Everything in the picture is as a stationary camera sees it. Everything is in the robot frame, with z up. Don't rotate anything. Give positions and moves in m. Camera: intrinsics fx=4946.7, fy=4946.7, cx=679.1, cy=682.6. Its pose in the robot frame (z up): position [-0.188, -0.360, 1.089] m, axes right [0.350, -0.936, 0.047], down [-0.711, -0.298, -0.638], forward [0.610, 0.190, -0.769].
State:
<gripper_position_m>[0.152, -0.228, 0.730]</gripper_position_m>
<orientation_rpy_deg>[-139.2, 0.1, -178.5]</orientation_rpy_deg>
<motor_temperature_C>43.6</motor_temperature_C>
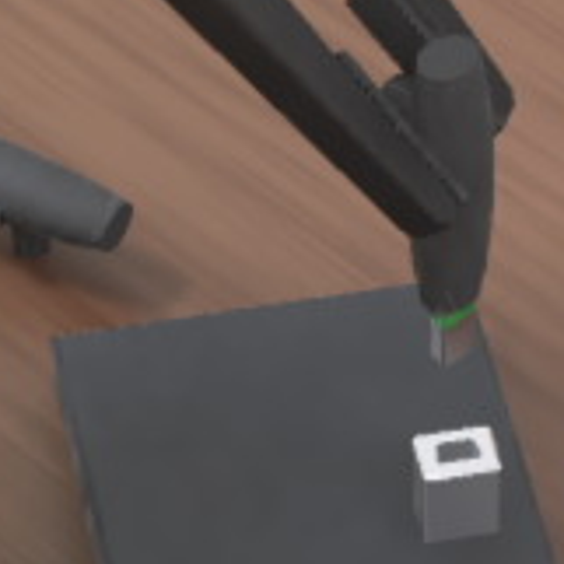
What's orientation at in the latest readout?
[-139.2, 0.1, -178.5]

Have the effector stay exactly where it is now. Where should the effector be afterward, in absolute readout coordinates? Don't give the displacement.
[0.152, -0.228, 0.730]

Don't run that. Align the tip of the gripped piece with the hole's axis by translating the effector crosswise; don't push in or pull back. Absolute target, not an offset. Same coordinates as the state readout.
[0.149, -0.230, 0.730]
